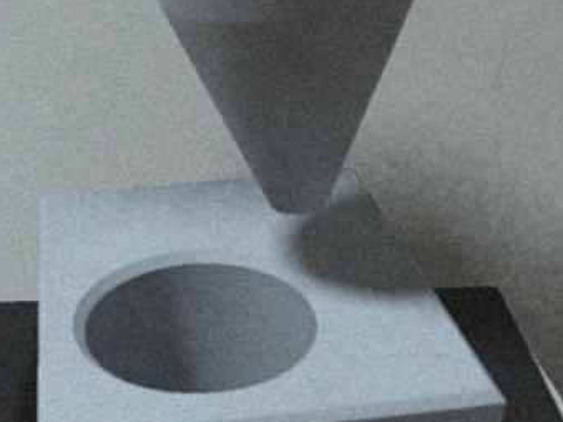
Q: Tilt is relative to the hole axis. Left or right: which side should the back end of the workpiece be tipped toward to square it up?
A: Right

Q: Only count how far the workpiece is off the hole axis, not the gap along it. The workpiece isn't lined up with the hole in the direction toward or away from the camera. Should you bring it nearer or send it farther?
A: Nearer

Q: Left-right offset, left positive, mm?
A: -10.7 mm

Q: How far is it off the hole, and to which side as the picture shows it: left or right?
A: 10.7 mm to the right

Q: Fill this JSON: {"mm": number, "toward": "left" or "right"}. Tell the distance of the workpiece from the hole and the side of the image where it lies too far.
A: {"mm": 10.7, "toward": "right"}
